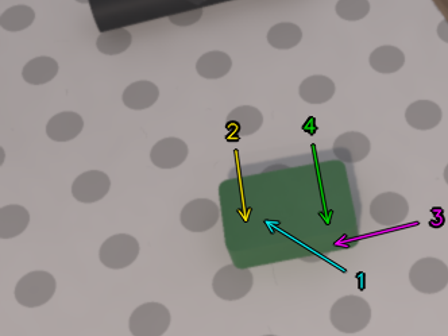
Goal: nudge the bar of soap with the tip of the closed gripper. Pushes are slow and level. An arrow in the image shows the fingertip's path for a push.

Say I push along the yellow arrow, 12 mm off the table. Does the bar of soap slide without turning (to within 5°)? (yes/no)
no
